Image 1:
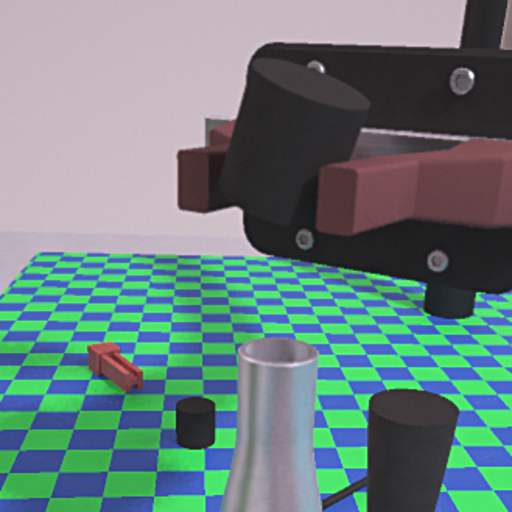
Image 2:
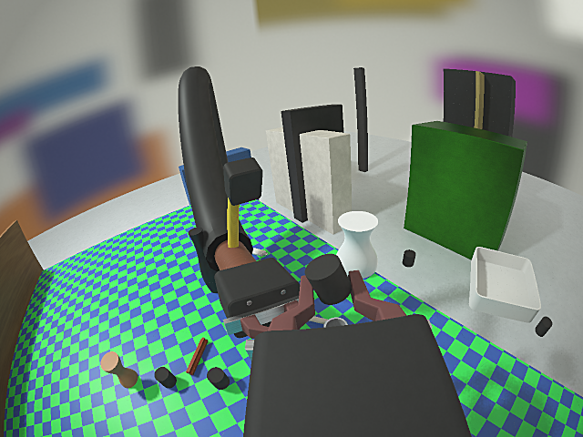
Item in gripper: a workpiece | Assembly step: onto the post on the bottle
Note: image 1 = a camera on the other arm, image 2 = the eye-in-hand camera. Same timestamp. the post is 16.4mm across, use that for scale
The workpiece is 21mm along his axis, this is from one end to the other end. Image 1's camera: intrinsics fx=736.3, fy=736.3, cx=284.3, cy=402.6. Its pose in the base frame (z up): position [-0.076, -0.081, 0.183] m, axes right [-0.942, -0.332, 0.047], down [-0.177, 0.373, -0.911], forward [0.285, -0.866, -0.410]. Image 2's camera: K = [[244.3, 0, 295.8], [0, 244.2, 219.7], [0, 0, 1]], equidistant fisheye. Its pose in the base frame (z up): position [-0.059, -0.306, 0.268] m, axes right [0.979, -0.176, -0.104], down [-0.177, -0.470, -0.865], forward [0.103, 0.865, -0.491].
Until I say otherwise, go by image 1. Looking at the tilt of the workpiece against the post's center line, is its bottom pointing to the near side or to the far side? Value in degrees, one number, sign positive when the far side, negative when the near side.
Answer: +13

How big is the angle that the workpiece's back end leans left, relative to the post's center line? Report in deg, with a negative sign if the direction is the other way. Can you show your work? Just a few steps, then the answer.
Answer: Bottom at (273, 201)
20 mm back along its center line: (309, 90)
If it were straight, that would be at (278, 81)
The difference has a component of 31.3 px right
At about 5.94 px/mm, that's 31.3 / 5.94 = 5.3 mm
Its back end leans asin(5.3 / 20) = 15° that way, so its bottom points left
Final answer: -15

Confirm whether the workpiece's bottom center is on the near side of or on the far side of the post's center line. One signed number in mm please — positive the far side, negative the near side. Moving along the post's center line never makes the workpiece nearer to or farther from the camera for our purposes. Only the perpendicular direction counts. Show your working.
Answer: Image 1: bottom at (273, 201), post at (278, 350)
Image 2: bottom at (335, 291), post at (335, 326)
Let g be the gap along the axis, d the offset away from image 1's camera, and s the offset to the right in image 1
s ≈ -2.2 mm
In image 1 it looks 27.0 mm out along the axis: 0.94 g + 0.34 d = 27.0
In image 2 it looks 20.9 mm out along the axis: 0.57 g - 0.66 d - 0.49 s = 20.9
Solving: g = 30.2 mm, d = -4.0 mm
Final answer: -4.0

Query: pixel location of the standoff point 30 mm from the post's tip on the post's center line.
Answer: (285, 198)

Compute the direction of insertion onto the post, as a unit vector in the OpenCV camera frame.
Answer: [-0.05, 0.91, 0.41]

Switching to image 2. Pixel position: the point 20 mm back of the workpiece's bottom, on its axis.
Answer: (322, 267)

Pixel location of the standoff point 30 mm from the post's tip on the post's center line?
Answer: (336, 297)

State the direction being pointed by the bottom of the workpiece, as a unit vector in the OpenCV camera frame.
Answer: [0.43, 0.81, 0.40]

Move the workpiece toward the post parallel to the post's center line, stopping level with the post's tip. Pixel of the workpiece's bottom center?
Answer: (335, 321)

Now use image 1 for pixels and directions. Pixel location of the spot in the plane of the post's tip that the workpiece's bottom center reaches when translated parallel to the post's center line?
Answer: (267, 356)
